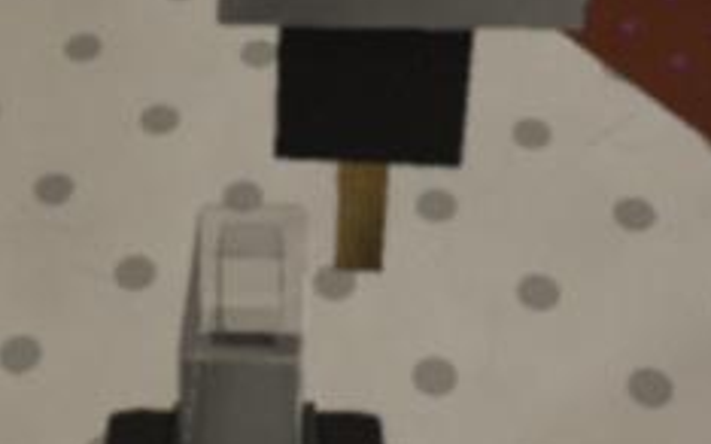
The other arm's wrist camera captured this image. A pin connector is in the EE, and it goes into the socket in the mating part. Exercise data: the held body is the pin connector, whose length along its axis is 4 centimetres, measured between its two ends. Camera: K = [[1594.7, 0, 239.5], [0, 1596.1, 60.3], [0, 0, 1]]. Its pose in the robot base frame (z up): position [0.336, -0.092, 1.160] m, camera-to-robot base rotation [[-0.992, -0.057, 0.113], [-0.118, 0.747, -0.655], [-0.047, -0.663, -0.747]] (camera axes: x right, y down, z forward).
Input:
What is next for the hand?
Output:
Move the pin connector 9 mm to the left and 2 mm toward the viewer. Then guide it straight in.
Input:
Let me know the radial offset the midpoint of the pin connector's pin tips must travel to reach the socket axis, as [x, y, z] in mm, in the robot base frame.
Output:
[8.6, 2.8, 1.1]
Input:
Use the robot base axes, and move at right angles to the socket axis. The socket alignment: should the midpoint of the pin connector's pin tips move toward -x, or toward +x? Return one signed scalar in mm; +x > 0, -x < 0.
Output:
9
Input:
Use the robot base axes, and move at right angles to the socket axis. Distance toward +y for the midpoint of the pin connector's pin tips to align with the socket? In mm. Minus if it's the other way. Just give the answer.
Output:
3
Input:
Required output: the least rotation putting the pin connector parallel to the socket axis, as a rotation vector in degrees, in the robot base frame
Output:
[0, 1, 0]
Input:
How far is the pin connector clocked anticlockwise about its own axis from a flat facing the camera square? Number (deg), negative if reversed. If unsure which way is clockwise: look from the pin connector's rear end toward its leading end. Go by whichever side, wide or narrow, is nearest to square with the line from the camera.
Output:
2.0
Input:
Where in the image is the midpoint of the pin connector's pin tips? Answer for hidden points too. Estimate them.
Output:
(357, 215)
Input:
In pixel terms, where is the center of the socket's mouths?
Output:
(246, 273)
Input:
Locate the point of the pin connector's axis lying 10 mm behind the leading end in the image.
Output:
(364, 105)
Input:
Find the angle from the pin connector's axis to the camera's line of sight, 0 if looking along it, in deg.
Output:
57.0 degrees
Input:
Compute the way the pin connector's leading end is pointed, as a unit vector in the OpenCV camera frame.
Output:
[-0.02, 0.89, 0.46]
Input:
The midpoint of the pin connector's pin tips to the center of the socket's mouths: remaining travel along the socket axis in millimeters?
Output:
4 mm
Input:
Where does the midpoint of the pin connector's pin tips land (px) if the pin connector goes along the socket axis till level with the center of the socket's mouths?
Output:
(356, 260)
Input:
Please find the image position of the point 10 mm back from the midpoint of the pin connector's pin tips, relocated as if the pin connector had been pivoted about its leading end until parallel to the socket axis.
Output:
(362, 105)
